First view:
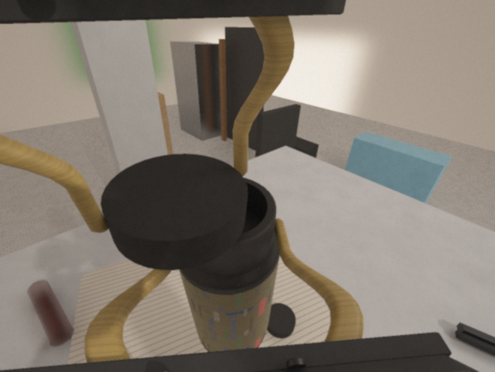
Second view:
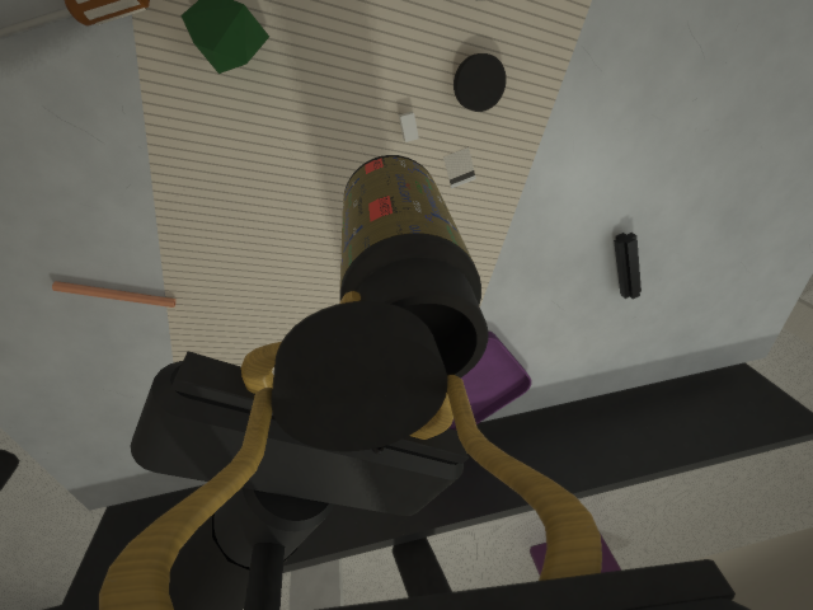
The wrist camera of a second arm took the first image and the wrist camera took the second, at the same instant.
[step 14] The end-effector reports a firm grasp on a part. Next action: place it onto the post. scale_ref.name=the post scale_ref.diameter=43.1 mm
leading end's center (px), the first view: (182, 215)
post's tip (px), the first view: (226, 204)
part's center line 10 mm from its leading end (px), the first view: (180, 194)
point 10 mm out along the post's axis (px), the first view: (225, 186)
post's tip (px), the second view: (421, 348)
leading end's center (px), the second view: (358, 364)
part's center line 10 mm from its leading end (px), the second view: (362, 390)
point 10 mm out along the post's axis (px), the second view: (426, 372)
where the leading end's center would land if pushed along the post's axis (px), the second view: (358, 353)
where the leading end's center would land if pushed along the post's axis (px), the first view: (184, 224)

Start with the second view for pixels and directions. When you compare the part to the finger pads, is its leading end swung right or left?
left

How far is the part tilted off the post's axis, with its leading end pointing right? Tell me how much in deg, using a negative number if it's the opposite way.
-4

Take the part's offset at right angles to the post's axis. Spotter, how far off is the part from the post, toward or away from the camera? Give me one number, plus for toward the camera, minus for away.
+1.2 mm

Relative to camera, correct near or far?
Far
